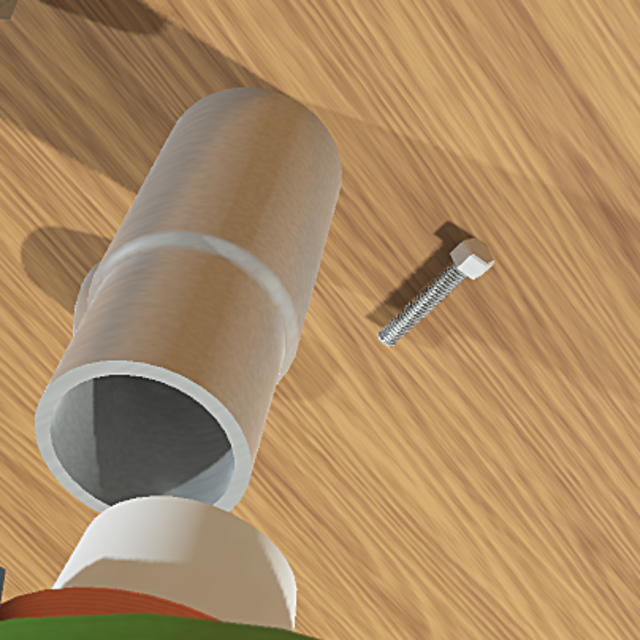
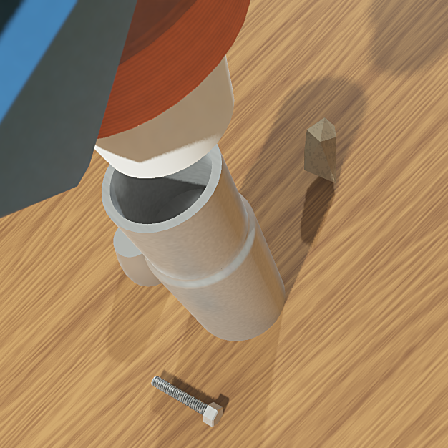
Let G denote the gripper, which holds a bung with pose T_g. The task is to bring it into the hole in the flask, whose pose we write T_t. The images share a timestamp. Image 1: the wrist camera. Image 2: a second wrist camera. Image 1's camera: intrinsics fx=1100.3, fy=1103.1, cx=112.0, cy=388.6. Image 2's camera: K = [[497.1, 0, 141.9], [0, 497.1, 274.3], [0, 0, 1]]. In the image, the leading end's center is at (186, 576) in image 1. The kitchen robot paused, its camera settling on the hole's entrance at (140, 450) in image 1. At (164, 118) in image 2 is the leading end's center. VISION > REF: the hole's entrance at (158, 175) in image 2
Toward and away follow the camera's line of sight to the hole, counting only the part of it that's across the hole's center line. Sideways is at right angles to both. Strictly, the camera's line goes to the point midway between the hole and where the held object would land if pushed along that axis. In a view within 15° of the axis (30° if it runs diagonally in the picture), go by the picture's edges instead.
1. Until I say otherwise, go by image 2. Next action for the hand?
Shift the bung 8 mm left and 22 mm away from the camera. Then slide it straight in.
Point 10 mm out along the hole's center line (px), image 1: (123, 491)
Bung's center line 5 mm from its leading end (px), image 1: (177, 606)
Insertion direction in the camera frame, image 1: [0.28, -0.62, 0.73]
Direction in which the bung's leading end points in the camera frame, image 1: [0.28, -0.62, 0.73]
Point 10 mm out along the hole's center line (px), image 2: (145, 155)
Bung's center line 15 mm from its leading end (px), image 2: (133, 61)
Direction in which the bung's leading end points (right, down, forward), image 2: [0.40, 0.40, 0.83]
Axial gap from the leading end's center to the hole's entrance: 38 mm
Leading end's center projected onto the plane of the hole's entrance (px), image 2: (216, 213)
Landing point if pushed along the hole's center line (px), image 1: (244, 390)
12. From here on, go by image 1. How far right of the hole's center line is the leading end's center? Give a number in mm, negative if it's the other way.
12
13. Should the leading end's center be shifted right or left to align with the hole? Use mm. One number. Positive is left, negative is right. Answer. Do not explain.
12
